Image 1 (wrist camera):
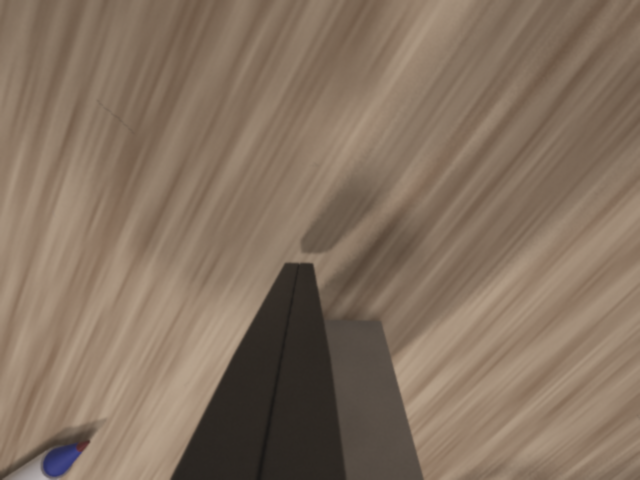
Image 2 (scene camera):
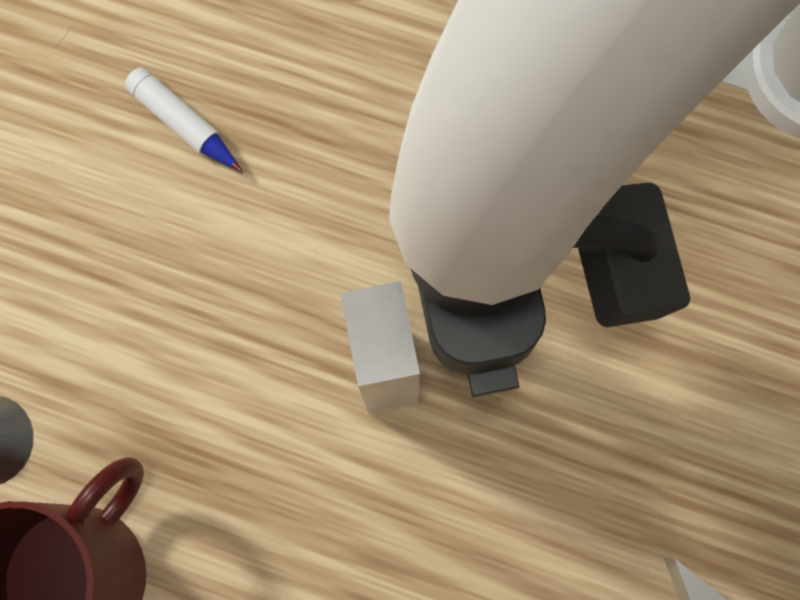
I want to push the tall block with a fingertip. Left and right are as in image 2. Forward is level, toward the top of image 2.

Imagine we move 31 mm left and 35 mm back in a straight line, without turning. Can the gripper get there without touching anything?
No
